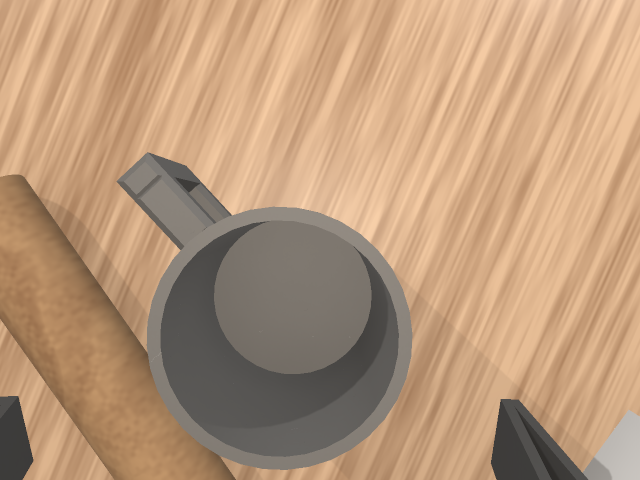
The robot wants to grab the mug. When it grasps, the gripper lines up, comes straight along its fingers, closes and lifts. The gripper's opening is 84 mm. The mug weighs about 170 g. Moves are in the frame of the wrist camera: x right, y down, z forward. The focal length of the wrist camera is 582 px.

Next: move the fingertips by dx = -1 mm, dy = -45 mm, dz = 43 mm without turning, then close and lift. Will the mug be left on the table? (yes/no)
yes
